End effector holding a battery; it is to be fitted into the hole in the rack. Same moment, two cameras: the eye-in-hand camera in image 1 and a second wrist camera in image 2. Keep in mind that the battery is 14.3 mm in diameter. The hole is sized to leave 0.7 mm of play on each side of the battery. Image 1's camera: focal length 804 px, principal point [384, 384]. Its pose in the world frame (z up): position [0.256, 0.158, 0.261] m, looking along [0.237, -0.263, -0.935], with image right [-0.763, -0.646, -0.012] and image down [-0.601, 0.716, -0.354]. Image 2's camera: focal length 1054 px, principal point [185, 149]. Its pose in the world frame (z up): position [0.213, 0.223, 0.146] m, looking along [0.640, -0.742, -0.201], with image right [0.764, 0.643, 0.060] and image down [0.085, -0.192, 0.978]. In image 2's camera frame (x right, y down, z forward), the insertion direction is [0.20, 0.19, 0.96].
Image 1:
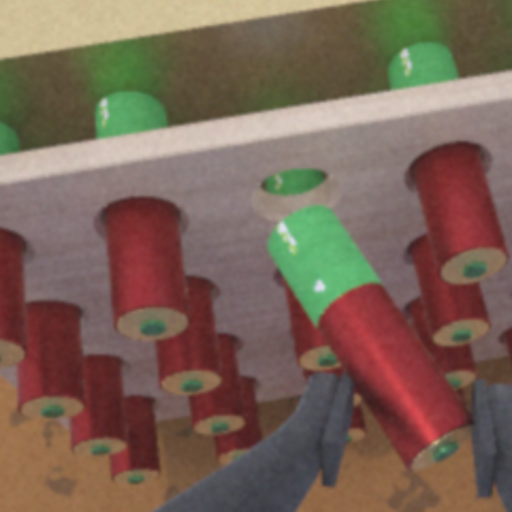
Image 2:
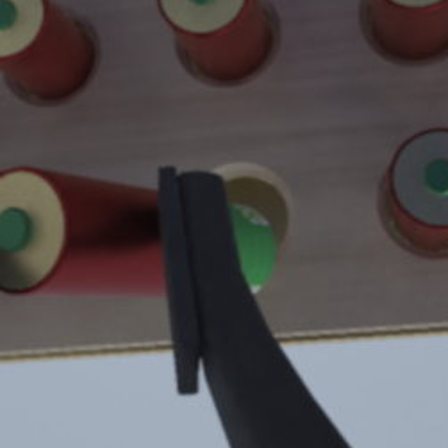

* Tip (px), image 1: [300, 231]
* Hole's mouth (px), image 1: [296, 196]
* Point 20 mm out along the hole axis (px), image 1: [312, 283]
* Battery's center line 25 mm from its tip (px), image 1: [368, 333]
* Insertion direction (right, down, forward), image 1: [-0.19, -0.92, 0.35]
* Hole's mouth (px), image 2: [239, 218]
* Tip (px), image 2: [234, 251]
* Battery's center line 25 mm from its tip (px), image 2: [142, 242]
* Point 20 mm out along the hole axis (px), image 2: [219, 201]
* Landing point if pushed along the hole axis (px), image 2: [245, 258]
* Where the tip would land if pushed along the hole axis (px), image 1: [290, 177]
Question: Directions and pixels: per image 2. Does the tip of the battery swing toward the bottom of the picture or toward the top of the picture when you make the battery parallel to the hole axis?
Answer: Down
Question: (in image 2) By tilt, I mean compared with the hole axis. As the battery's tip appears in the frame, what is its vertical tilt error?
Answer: Tip tilted up
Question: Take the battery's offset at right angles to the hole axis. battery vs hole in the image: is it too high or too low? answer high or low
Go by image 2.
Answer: low
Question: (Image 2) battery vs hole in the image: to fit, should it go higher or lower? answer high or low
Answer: high
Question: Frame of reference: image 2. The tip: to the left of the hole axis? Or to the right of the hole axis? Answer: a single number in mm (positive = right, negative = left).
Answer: +1
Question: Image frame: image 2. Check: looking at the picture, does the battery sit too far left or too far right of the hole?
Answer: Too far right
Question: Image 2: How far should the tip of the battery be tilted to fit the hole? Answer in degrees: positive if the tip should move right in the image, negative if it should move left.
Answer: -19.9°
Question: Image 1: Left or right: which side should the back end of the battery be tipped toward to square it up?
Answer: Left
